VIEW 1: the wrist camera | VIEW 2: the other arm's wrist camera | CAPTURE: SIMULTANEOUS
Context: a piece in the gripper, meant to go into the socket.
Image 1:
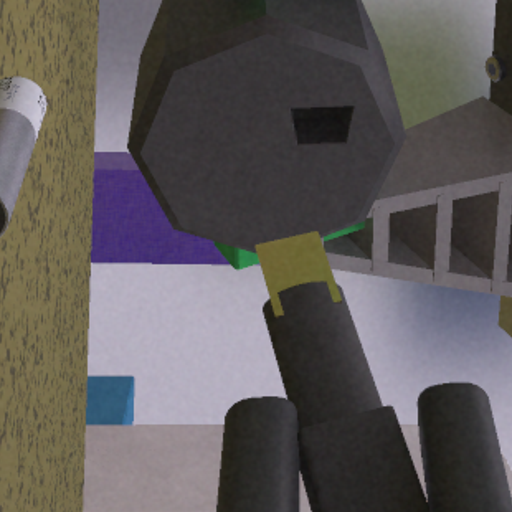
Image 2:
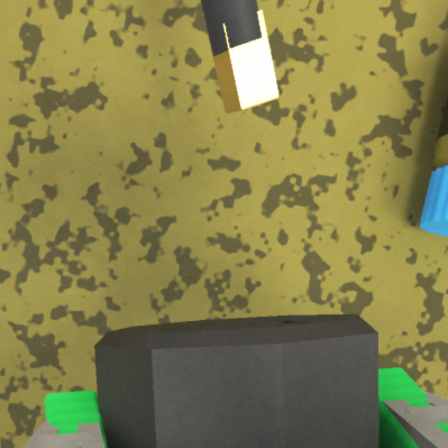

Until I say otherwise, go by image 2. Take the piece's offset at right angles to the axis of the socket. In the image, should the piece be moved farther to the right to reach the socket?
Yes
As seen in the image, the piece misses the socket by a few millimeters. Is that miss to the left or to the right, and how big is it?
To the left, 2.2 mm
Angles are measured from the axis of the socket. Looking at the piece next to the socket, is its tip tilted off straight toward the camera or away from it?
Its tip is tilted off away from the camera.
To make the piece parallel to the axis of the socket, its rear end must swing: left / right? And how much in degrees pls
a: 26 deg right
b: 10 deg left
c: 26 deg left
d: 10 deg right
d
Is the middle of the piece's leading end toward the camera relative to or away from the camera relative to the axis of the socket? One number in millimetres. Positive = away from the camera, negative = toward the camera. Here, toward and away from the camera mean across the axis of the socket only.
5.8
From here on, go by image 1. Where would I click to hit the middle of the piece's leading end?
(286, 250)
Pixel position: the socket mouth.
(321, 126)
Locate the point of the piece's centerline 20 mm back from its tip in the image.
(332, 395)
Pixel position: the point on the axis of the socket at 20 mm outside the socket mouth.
(333, 206)
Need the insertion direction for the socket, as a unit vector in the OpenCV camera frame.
[-0.10, -0.41, 0.91]
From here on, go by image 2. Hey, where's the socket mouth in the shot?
(273, 322)
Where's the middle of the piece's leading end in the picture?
(250, 106)
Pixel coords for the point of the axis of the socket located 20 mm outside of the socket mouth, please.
(269, 163)
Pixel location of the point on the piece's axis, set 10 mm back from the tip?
(233, 25)
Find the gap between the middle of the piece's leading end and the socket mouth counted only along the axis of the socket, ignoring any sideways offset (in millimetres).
28.4
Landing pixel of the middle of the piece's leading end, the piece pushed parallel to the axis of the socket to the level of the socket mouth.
(256, 321)
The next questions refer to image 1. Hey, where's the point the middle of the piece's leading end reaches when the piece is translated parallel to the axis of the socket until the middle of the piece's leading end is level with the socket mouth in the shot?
(277, 129)
